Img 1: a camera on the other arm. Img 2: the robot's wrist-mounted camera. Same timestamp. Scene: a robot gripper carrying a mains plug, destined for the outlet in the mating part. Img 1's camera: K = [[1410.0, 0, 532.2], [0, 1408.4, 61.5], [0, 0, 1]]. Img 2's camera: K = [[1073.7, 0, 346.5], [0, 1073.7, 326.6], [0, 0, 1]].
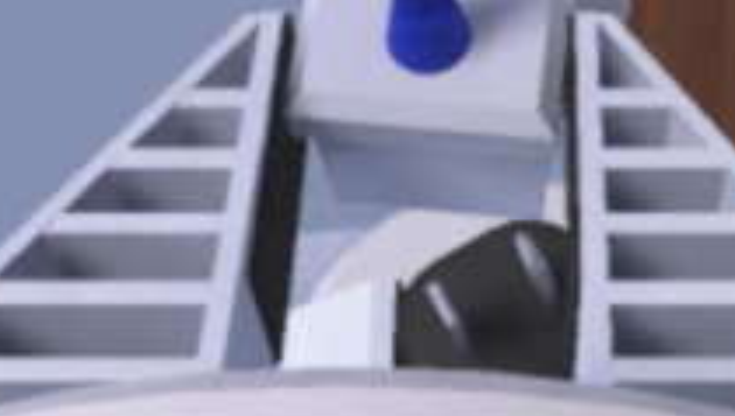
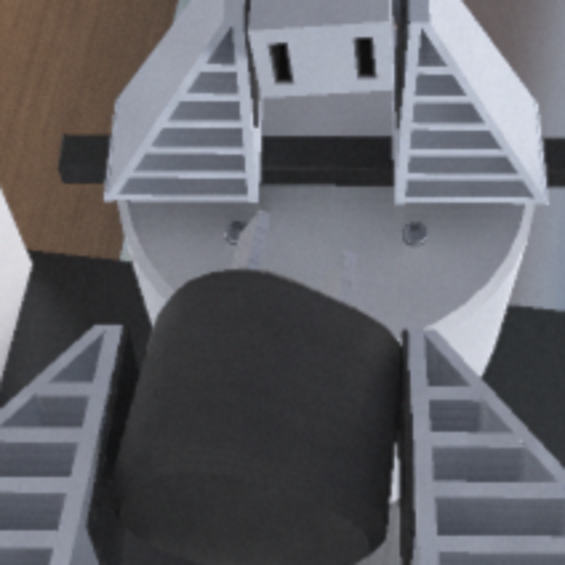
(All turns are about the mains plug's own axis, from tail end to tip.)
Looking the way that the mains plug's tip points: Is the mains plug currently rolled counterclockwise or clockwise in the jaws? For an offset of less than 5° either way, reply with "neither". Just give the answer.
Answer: clockwise
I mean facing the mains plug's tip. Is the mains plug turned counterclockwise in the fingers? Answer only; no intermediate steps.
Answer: yes
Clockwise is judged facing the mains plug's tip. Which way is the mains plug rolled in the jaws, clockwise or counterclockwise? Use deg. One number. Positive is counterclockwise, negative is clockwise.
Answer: 30
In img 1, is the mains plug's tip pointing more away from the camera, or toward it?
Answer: toward
